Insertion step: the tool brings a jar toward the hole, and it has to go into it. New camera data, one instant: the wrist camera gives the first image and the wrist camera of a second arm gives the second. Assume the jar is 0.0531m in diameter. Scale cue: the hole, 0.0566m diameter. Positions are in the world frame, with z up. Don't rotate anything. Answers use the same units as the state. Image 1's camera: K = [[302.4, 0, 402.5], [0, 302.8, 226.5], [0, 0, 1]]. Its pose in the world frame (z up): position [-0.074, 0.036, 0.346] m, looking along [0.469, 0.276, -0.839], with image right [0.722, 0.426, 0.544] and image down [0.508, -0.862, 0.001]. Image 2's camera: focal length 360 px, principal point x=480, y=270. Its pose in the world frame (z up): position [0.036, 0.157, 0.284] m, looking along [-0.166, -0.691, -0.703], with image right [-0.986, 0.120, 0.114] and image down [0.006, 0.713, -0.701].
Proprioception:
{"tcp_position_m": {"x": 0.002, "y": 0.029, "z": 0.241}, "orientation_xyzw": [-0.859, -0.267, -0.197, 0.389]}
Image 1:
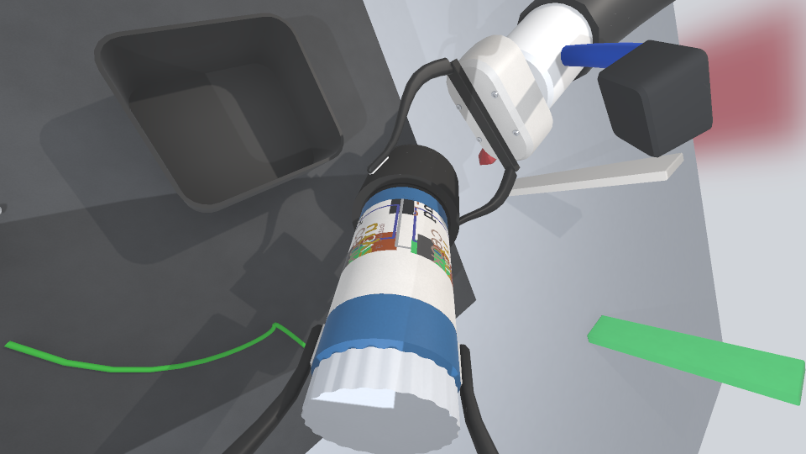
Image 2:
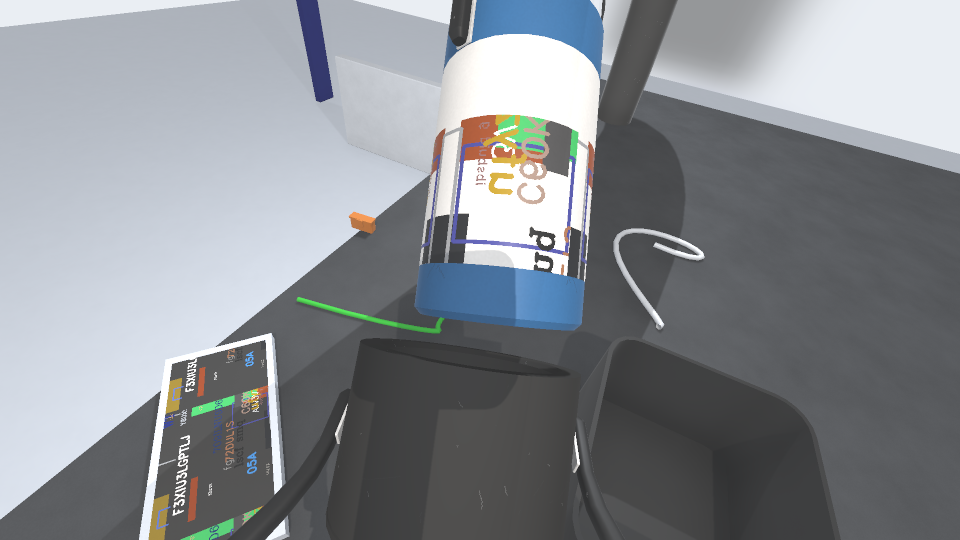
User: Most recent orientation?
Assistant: [-0.859, -0.267, -0.197, 0.389]
